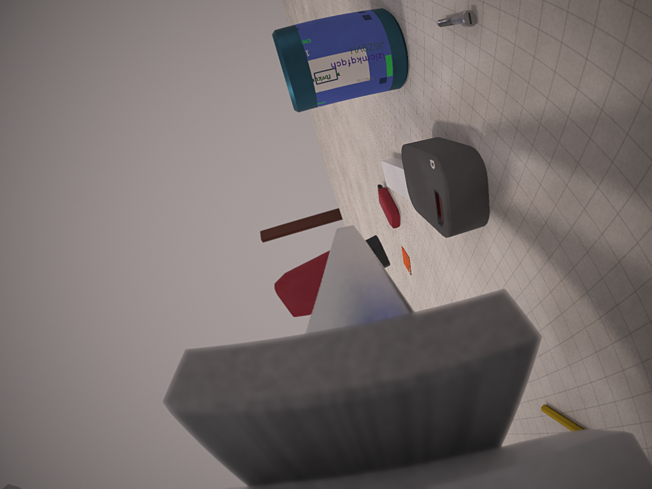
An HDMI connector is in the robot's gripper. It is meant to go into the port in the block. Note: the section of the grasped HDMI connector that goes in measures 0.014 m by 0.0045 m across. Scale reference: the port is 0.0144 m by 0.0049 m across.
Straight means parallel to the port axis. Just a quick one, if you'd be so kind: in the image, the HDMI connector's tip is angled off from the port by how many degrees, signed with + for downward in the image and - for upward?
-11°

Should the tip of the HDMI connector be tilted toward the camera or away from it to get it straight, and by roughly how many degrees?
Away from the camera, 5°

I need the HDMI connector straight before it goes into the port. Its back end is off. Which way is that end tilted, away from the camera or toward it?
Away from the camera.

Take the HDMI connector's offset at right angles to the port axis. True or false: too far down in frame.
True
